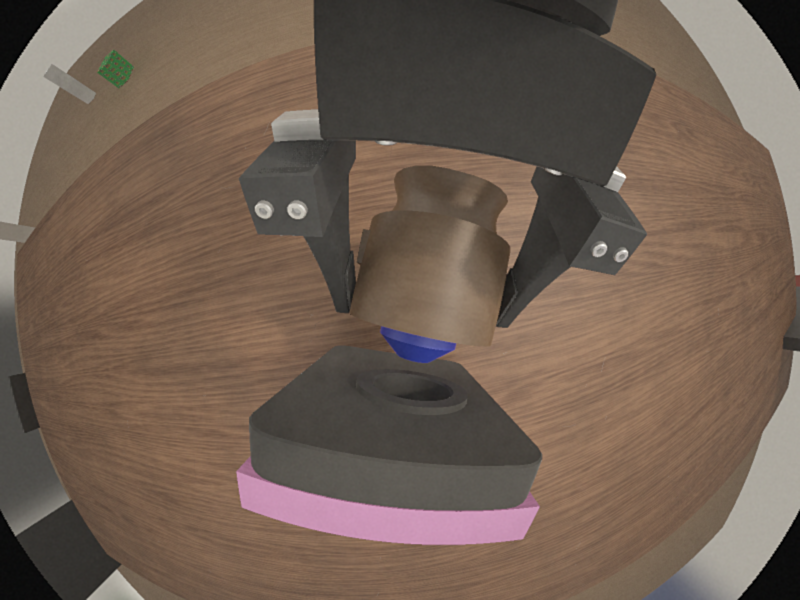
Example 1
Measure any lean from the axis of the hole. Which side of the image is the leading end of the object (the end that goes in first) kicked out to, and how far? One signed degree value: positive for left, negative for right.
4°
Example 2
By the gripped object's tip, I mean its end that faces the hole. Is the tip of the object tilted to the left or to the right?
The tip is tilted to the left.
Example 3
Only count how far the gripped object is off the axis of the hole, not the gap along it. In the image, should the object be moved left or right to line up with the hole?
Right
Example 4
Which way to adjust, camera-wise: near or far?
Near.
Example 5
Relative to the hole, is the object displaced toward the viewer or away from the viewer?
Away from the viewer
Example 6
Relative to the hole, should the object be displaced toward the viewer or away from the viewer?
Toward the viewer
